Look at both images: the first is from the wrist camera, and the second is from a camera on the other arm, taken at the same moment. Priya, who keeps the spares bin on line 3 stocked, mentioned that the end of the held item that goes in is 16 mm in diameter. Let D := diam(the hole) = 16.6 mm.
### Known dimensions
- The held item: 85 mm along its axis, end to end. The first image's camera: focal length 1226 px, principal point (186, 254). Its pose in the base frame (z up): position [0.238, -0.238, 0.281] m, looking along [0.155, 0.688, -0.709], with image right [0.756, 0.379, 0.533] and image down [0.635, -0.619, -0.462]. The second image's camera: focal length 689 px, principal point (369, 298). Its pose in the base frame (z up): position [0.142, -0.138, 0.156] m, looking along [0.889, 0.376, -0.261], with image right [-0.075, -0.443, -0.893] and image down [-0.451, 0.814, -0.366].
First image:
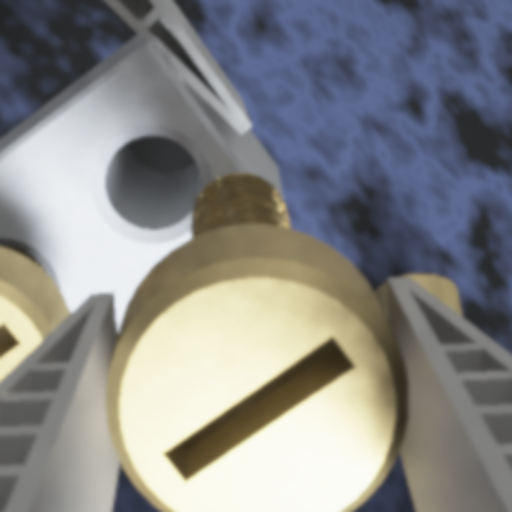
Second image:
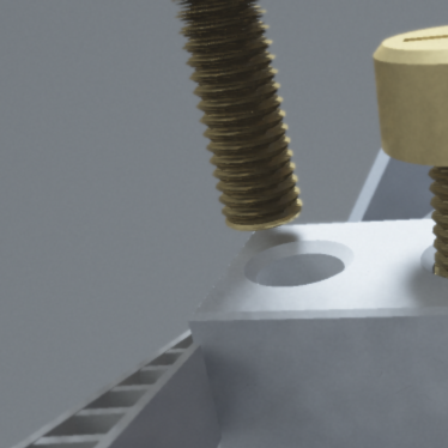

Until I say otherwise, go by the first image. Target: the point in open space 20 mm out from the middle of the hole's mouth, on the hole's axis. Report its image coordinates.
(144, 214)
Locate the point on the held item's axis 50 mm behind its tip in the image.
(248, 305)
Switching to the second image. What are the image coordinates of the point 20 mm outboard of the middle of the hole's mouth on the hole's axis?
(281, 155)
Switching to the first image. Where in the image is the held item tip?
(239, 217)
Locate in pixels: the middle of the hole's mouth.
(152, 185)
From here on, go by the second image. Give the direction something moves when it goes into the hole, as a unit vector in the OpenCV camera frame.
[0.10, 0.88, 0.46]
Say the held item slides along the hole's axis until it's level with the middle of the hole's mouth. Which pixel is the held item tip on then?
(268, 238)
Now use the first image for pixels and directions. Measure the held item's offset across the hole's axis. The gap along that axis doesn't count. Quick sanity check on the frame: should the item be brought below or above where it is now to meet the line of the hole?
Above
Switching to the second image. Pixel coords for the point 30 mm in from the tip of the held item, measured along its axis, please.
(230, 60)
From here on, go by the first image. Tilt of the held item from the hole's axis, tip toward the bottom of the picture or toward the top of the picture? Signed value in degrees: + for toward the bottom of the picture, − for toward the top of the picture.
1.4
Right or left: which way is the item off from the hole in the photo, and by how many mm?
Right, 15 mm
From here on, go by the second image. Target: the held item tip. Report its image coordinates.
(264, 216)
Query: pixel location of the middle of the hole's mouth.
(299, 261)
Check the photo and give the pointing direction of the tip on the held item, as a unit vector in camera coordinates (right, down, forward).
[0.13, 0.88, 0.46]
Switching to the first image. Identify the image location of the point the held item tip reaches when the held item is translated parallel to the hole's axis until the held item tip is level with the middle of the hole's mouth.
(239, 210)
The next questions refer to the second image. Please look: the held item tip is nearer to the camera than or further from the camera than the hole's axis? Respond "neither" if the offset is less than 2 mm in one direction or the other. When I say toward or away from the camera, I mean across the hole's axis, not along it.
Further
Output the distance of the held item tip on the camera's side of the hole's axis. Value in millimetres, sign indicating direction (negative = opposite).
-15
